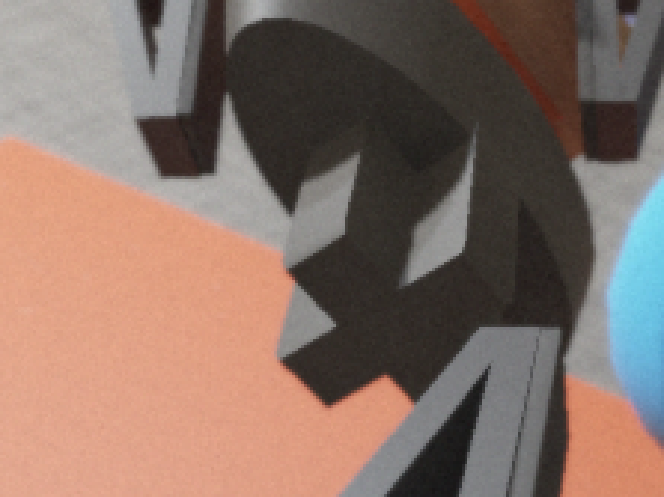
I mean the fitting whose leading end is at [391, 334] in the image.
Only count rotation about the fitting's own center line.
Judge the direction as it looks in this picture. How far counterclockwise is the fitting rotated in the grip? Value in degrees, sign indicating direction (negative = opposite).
31.1
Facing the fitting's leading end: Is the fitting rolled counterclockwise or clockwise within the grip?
counterclockwise
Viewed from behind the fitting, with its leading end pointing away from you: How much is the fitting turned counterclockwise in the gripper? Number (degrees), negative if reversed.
-31.1
